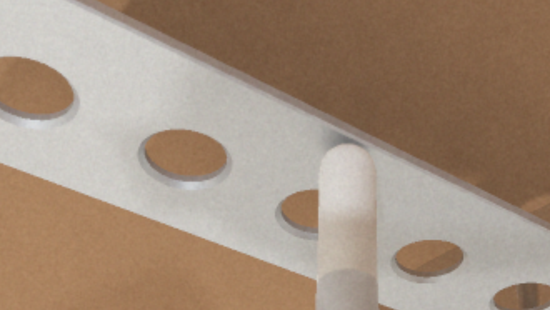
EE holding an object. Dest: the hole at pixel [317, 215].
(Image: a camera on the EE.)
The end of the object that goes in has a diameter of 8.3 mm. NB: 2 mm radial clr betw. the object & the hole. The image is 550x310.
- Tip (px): (347, 151)
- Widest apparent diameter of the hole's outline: 74 px
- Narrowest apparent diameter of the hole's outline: 44 px
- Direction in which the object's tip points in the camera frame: [-0.04, -0.83, 0.55]
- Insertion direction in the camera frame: [-0.04, -0.83, 0.55]
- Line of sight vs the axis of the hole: 53°
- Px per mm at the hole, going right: 6.1
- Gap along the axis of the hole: 0.2 mm
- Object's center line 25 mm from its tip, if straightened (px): (347, 291)
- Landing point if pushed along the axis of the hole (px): (347, 150)
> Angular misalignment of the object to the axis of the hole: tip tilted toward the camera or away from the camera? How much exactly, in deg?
0°
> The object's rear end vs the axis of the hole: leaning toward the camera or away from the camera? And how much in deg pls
0°
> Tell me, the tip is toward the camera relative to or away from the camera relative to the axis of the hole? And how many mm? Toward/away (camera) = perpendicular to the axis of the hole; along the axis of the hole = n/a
Toward, 16.5 mm
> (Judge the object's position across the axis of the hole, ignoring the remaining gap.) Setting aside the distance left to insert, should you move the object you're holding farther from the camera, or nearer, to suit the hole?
Farther
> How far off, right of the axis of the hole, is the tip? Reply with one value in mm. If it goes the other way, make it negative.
4.5
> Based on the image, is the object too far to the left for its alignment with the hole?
No
